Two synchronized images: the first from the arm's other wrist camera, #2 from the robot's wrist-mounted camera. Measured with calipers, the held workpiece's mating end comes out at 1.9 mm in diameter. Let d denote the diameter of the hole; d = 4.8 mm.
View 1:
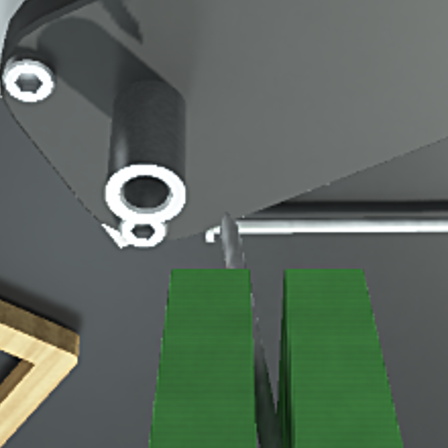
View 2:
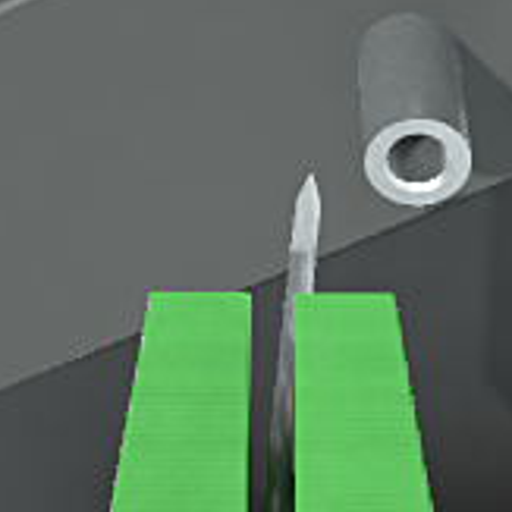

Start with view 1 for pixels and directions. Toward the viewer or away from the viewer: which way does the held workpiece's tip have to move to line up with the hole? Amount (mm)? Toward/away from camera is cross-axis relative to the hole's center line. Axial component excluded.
0.4 mm toward
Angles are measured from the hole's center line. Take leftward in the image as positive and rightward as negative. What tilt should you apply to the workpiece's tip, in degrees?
-5°
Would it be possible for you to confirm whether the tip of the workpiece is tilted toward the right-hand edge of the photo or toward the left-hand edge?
It is tilted toward the left-hand edge.
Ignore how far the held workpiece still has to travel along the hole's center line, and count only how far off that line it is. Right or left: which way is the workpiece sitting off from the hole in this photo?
right
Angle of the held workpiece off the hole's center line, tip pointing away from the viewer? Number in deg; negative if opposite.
10
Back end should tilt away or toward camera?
away
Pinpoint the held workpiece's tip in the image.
(226, 213)
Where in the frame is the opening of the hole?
(145, 194)
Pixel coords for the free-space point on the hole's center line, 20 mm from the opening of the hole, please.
(138, 339)
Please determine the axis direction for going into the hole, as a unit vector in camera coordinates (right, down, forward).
[0.00, -0.61, 0.79]
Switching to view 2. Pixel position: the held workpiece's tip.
(311, 174)
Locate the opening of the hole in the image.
(418, 162)
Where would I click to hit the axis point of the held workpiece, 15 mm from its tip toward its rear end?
(294, 335)
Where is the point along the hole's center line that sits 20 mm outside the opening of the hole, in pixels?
(435, 345)
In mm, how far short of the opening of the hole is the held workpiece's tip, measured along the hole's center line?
2.2 mm
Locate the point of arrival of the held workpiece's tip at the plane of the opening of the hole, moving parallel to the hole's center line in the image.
(311, 156)
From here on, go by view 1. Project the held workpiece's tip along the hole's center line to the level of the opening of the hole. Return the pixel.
(225, 198)
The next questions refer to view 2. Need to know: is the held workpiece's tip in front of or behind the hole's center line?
in front
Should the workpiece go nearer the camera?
No
